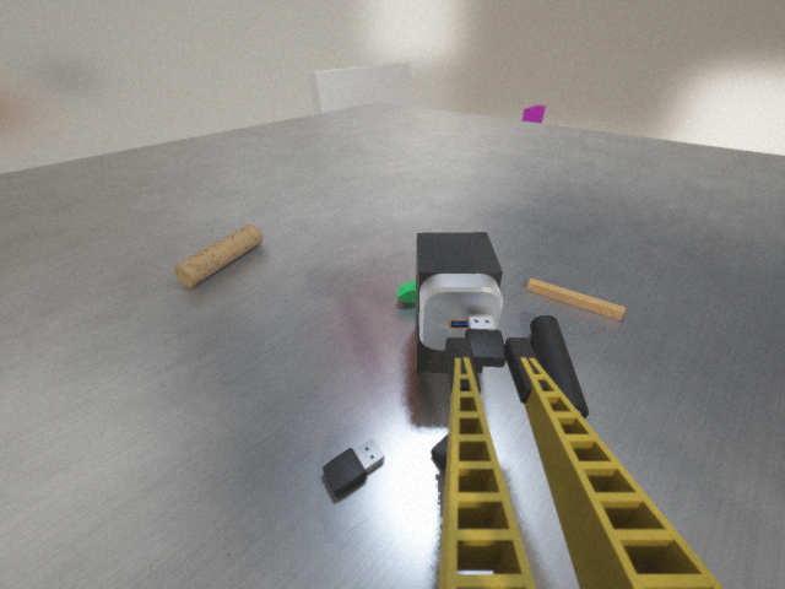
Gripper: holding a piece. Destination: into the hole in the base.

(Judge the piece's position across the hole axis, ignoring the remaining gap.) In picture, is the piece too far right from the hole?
Yes

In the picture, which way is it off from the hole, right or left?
right

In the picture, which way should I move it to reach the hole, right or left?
left

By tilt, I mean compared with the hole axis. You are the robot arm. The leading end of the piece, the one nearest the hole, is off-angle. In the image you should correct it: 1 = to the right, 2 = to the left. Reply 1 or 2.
2

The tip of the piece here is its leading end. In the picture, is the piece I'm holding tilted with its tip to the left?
No

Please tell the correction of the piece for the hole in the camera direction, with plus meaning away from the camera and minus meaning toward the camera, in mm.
+5 mm
